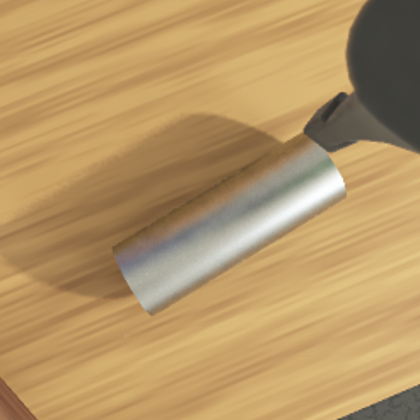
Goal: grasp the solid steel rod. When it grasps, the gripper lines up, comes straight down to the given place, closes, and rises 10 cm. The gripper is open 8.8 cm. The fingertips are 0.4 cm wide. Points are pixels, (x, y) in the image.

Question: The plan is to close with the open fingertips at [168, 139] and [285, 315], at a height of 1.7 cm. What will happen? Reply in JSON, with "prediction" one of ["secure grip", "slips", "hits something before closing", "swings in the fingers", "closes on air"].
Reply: {"prediction": "secure grip"}
